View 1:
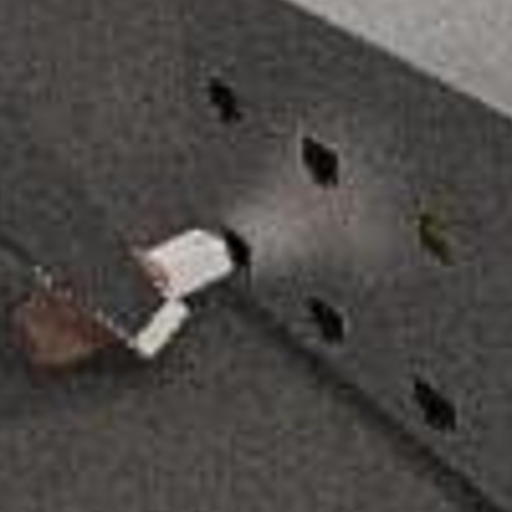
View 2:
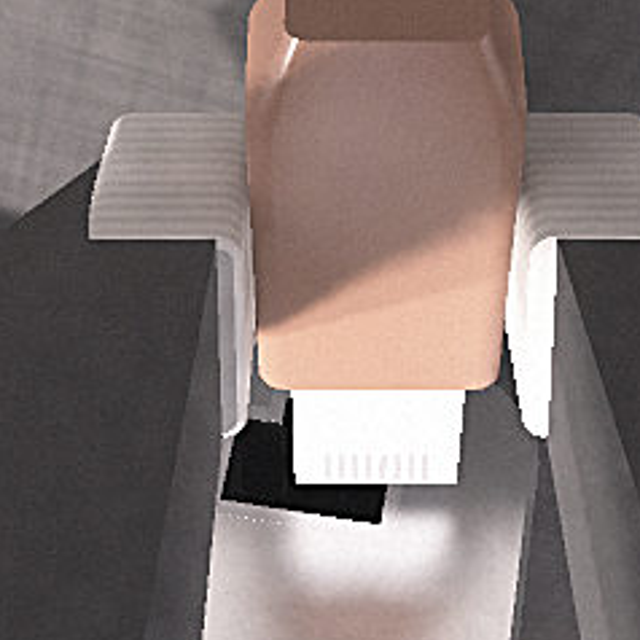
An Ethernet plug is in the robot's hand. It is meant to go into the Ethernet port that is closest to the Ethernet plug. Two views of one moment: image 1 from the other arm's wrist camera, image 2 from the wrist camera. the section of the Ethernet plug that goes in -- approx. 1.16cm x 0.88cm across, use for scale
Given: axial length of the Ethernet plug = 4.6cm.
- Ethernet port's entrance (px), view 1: [236, 247]
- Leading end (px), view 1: [214, 249]
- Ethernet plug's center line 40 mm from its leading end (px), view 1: [50, 330]
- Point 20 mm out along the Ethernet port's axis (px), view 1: [152, 277]
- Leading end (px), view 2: [375, 445]
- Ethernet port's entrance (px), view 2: [308, 470]
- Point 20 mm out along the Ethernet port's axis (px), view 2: [309, 335]
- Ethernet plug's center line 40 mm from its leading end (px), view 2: [384, 63]
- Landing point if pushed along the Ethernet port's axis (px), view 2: [373, 461]
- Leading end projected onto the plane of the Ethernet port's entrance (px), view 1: [225, 245]
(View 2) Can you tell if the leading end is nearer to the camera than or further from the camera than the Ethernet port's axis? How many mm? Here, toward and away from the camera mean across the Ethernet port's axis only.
Further, 0.9 mm
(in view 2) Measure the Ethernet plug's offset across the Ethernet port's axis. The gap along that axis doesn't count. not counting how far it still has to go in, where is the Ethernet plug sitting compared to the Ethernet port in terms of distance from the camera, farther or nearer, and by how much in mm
farther, 0.9 mm
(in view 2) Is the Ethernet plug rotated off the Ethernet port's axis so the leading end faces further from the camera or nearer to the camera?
Nearer
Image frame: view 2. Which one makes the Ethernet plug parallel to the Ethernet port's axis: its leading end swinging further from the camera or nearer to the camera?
Further
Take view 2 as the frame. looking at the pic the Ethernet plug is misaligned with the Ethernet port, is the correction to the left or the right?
to the left
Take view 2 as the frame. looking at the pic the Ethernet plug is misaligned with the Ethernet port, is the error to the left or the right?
to the right
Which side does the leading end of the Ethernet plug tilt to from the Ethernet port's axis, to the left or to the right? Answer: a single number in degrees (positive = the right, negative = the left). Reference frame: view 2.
1
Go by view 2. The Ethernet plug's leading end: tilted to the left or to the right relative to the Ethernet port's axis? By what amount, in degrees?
Right, 1 degree
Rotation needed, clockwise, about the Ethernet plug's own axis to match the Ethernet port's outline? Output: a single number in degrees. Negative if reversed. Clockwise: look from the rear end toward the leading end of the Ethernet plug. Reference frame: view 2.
9
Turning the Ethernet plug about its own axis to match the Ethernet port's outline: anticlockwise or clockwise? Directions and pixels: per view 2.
Clockwise
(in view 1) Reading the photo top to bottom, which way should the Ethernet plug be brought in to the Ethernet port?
Toward the bottom
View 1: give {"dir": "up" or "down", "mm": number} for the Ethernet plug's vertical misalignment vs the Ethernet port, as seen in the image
{"dir": "up", "mm": 1.2}
